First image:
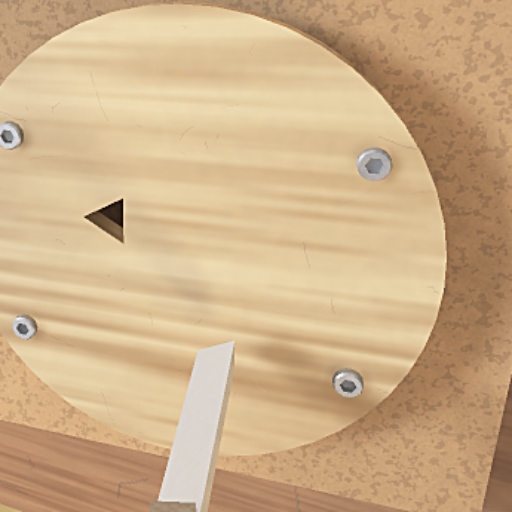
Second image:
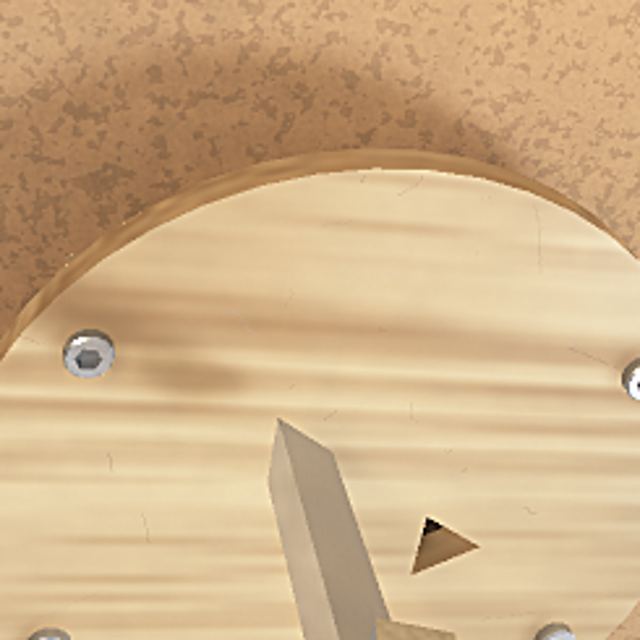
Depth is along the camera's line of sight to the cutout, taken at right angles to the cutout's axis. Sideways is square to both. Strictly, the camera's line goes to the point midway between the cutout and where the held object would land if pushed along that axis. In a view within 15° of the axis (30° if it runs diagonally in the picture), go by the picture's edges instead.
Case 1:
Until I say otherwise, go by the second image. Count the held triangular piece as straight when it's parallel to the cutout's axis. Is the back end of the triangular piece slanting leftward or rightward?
It slants rightward.
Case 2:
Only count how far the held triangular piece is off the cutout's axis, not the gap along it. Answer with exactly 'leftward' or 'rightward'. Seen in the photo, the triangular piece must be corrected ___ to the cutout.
rightward
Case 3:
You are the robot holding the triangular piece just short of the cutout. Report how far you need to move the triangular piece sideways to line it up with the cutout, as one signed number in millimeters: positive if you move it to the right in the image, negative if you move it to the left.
+14.5 mm
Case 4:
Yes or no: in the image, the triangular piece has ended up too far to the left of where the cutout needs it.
Yes
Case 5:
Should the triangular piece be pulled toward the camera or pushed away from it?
pushed
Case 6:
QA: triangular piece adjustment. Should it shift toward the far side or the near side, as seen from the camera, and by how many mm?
Far side, 30.9 mm
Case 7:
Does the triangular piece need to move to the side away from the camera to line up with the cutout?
Yes
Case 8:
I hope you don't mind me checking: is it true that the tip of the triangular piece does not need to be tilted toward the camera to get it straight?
No
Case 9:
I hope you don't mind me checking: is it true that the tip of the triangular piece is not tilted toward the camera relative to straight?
Yes
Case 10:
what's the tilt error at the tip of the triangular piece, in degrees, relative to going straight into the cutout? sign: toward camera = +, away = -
-9°
